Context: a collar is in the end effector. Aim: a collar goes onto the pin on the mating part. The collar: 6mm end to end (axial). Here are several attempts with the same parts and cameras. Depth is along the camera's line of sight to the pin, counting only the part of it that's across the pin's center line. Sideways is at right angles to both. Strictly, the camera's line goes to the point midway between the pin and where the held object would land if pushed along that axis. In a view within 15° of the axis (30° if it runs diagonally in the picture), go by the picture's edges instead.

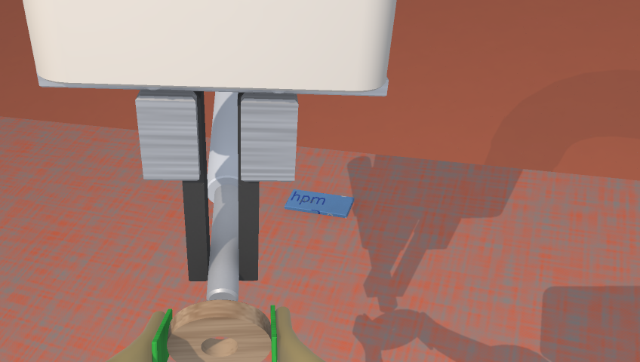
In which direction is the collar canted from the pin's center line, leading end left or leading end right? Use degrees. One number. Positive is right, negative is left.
0

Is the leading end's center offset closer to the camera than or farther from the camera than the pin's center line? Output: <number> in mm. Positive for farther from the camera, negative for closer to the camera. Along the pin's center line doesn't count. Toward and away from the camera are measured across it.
0.0

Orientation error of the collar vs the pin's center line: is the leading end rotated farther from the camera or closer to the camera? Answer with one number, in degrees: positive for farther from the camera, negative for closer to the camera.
0

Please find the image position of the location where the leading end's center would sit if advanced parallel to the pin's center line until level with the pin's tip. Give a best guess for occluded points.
[222, 300]

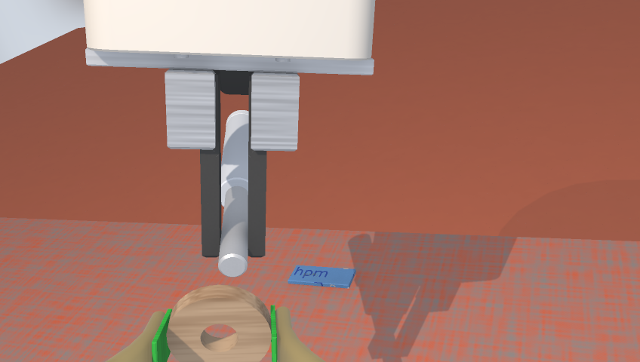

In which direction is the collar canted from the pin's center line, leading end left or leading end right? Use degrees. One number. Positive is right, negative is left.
+1

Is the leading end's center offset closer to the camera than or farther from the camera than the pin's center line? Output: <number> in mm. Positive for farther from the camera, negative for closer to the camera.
+1.1

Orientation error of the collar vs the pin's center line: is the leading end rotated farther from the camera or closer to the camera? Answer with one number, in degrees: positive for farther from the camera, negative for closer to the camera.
0

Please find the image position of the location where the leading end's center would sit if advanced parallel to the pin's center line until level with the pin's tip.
[225, 269]

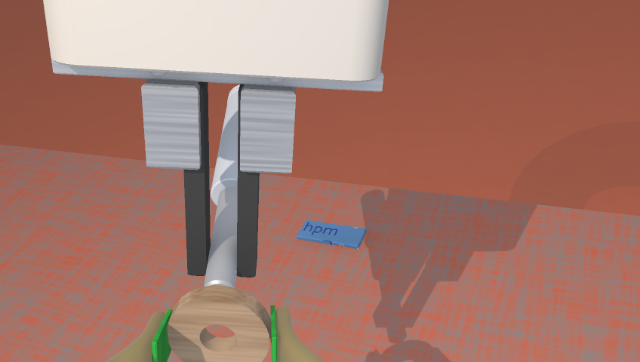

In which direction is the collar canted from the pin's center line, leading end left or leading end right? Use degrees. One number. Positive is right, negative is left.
+6

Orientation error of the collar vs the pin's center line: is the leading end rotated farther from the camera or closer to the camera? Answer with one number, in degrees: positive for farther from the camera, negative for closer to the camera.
+7

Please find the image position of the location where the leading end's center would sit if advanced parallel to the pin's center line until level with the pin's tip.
[226, 293]

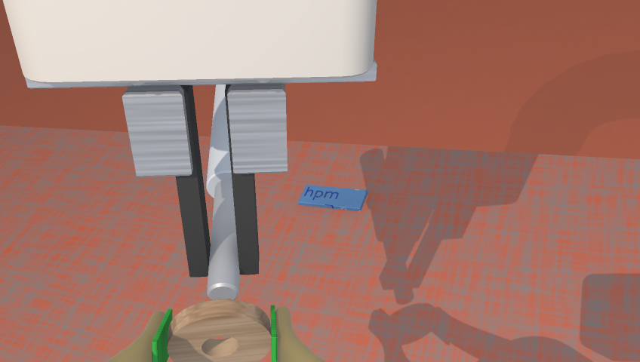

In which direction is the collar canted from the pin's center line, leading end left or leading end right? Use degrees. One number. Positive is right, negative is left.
-4

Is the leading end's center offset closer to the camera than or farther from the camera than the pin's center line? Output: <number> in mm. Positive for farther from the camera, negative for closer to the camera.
+1.8

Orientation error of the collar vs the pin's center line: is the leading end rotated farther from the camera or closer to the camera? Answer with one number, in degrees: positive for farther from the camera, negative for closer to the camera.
+1

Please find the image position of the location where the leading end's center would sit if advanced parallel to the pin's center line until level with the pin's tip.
[221, 297]

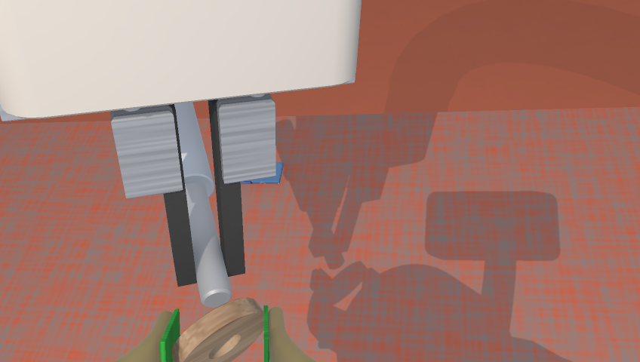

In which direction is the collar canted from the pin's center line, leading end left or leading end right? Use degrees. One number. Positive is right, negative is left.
-19

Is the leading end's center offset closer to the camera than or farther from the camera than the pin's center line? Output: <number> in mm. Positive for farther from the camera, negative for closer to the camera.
-3.2

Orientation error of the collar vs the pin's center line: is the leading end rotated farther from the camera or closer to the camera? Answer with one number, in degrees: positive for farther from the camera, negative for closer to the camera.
-7

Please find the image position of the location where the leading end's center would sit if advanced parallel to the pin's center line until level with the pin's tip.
[207, 297]

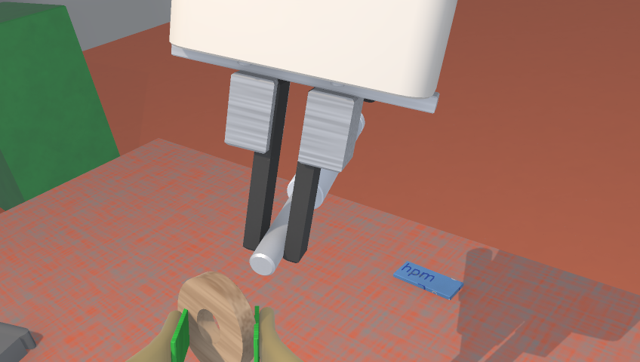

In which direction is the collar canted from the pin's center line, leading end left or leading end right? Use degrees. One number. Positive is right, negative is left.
+27

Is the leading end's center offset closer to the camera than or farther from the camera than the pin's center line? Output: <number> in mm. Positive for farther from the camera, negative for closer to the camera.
-7.8

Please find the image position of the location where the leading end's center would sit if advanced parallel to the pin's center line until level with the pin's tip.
[265, 251]

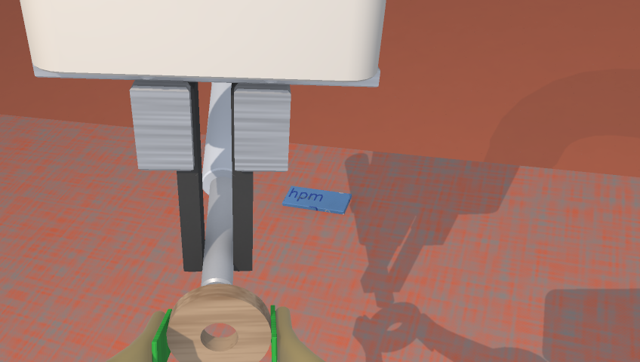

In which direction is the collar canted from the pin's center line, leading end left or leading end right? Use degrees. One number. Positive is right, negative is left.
+2

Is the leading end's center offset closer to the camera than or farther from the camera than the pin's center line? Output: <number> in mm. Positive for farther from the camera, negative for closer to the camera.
-0.4

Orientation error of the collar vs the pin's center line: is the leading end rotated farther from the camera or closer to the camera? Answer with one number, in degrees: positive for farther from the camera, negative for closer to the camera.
+15

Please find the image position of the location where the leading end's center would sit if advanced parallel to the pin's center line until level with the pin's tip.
[222, 289]

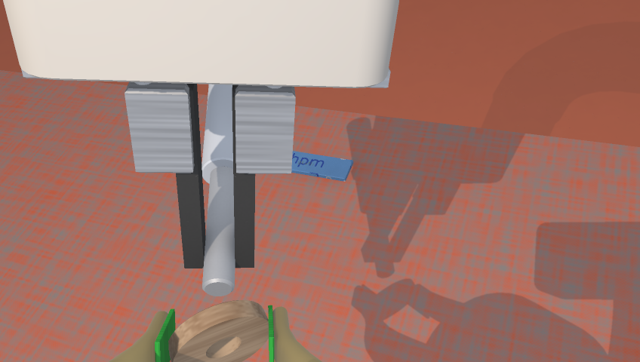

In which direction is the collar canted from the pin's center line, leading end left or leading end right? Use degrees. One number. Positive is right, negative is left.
-21

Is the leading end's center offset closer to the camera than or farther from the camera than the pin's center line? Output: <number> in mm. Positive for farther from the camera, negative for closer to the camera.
+3.0

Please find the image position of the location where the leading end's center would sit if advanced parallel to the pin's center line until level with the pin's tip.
[219, 294]
